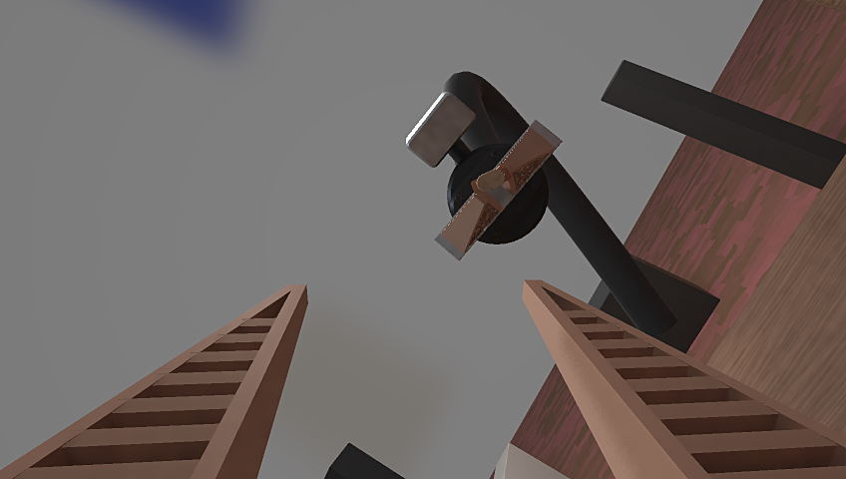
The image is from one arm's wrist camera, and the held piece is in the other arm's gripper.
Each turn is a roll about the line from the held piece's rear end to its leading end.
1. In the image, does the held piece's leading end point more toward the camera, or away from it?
toward

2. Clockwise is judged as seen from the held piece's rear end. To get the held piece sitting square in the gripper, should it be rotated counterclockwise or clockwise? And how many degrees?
clockwise, 27°
